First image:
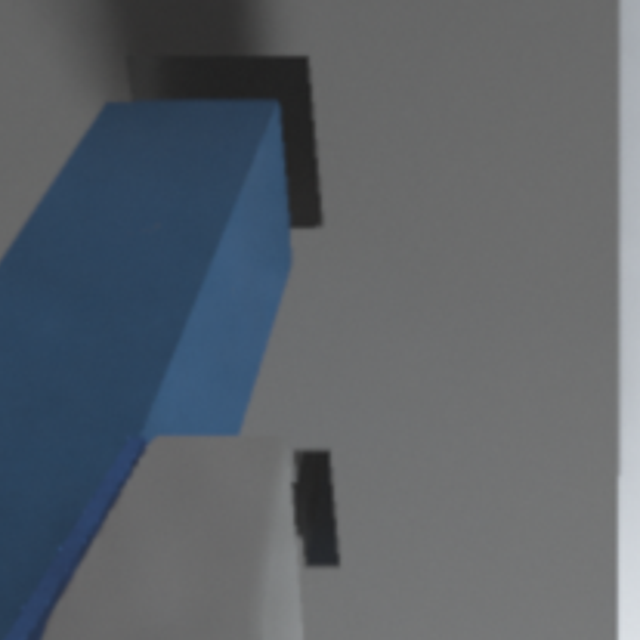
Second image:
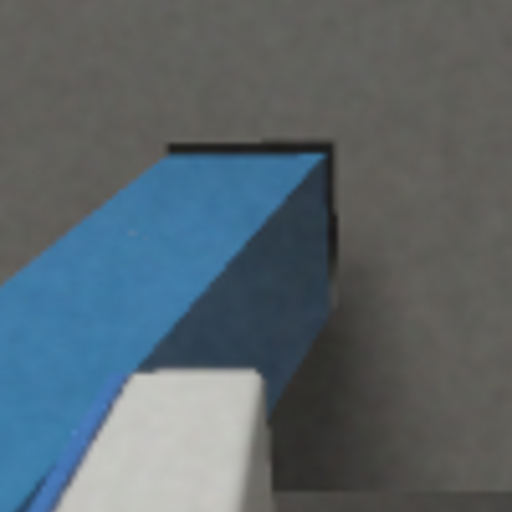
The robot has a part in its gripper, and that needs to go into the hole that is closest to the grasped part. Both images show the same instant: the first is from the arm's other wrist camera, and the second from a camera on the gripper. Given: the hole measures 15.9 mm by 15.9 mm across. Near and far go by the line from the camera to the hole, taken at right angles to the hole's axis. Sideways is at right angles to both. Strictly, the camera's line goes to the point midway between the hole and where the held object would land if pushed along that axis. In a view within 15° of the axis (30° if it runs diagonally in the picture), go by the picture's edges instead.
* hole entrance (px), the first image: (227, 144)
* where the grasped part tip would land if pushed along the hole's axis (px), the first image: (215, 151)
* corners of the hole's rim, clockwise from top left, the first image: (125, 56), (309, 55), (323, 227), (149, 229)
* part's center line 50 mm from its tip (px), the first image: (86, 429)
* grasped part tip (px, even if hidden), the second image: (248, 234)
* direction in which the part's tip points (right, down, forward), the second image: [0.03, -0.37, 0.93]

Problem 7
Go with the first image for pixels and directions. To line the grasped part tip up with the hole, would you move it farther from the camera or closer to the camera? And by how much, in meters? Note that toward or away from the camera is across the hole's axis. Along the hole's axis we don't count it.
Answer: closer, 0.0011 m

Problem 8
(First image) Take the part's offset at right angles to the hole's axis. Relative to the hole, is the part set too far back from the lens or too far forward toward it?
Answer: Too far back from the lens, 1.1 mm.
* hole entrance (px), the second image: (252, 227)
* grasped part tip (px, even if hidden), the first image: (202, 182)
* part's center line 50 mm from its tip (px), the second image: (102, 400)

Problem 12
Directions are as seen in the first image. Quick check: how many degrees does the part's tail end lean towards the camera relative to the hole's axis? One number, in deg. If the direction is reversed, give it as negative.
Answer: +2

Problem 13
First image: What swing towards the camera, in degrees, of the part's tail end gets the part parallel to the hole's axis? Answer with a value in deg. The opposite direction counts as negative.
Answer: -2
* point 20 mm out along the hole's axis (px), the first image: (192, 229)
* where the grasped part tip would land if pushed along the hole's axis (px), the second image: (264, 220)

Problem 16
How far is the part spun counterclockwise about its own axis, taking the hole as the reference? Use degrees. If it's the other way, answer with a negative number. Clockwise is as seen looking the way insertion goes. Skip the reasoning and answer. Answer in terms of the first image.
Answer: 0
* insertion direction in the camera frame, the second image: [0.03, -0.33, 0.94]

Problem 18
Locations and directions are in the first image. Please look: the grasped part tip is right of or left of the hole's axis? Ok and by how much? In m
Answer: left, 0.0007 m

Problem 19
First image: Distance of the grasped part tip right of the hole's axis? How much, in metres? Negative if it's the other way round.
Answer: -0.0007
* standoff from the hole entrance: 0.0077 m

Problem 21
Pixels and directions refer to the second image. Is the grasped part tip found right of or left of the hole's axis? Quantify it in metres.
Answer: right, 0.0011 m
